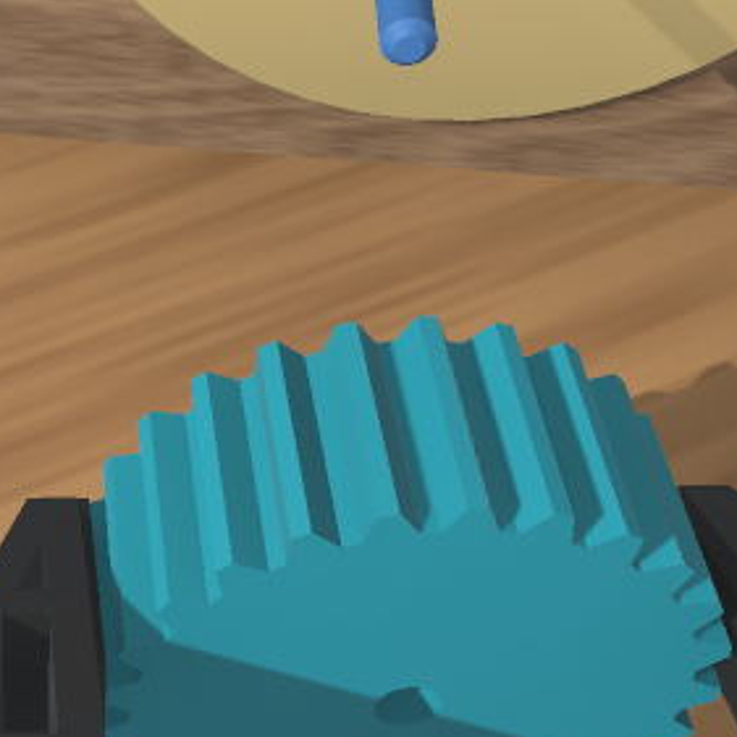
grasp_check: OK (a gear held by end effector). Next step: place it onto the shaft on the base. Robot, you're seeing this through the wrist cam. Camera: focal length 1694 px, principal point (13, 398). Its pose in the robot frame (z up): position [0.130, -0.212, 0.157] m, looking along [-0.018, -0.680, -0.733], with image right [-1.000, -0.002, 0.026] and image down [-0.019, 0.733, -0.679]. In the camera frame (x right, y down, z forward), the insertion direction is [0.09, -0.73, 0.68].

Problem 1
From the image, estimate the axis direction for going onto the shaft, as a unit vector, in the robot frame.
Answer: [-0.09, -1.00, 0.00]
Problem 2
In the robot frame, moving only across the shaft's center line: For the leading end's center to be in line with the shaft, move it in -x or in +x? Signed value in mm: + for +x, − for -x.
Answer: -0.9
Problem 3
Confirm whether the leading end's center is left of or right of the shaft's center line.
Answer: left
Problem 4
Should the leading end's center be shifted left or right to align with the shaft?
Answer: right
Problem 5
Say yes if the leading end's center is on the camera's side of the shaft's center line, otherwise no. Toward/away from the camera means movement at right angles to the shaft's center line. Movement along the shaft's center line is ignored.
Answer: no
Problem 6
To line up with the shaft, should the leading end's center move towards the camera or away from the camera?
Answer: towards
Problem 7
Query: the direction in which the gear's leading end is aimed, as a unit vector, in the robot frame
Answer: [0.02, -1.00, -0.01]
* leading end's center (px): (368, 520)
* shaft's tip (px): (409, 49)
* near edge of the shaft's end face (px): (408, 36)
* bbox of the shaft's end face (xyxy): [393, 36, 425, 62]
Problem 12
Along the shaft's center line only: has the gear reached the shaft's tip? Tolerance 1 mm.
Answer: no
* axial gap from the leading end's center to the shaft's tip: 34.4 mm
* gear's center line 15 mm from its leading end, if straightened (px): (378, 661)
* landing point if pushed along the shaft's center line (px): (350, 259)
